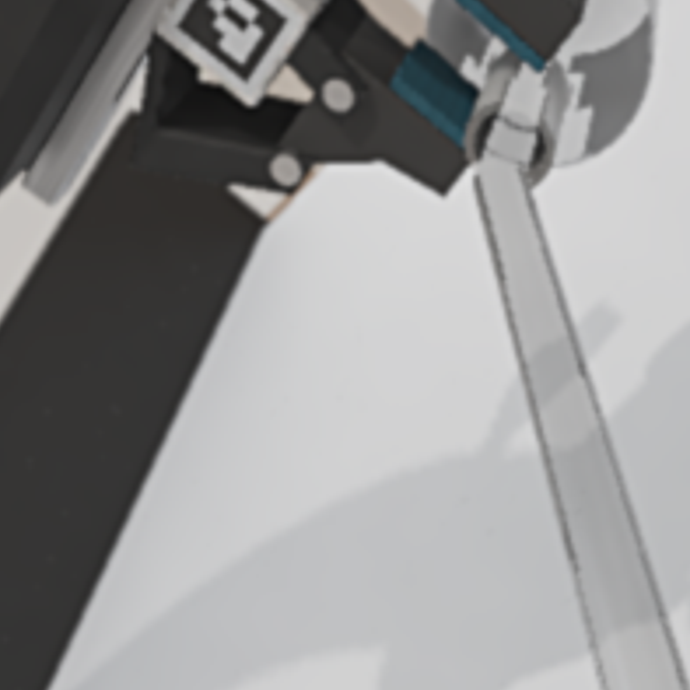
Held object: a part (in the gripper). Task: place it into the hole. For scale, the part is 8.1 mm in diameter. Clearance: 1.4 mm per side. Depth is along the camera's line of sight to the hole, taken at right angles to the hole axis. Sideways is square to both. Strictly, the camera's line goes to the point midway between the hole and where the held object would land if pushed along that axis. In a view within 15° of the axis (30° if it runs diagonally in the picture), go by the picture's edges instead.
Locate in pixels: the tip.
(500, 184)

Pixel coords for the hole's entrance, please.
(509, 147)

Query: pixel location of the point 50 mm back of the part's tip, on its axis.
(549, 355)

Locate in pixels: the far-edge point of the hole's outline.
(499, 181)

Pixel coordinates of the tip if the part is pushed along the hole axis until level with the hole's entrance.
(509, 155)

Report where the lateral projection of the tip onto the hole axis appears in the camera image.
(500, 176)

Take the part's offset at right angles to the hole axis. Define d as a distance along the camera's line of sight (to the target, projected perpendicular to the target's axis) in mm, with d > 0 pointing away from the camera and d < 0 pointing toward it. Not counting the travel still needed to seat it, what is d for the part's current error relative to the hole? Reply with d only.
1.0

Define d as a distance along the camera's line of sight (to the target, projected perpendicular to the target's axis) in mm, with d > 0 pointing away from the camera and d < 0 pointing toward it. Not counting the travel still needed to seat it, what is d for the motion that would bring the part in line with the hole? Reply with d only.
-1.0

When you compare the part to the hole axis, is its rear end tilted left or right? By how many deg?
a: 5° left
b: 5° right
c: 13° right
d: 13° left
c

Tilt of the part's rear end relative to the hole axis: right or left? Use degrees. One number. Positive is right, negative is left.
13
